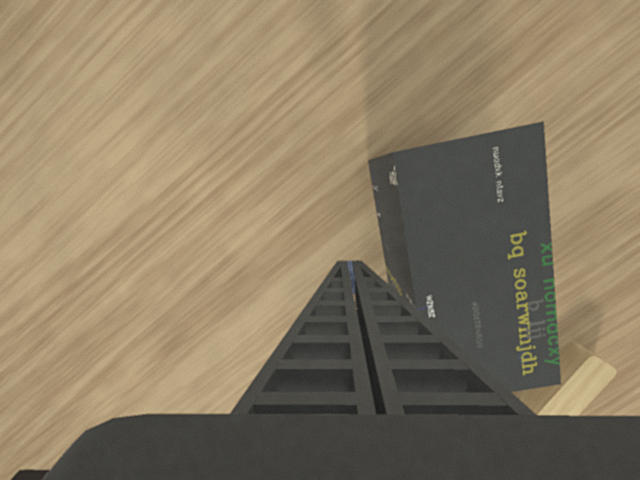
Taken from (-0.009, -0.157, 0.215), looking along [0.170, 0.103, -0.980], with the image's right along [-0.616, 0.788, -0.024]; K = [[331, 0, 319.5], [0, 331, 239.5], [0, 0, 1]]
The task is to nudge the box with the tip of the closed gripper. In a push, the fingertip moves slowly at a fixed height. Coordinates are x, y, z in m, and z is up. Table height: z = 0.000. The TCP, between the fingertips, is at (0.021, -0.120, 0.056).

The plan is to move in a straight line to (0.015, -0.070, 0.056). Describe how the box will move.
It slides, and turns counterclockwise by about 20° (seen from above).
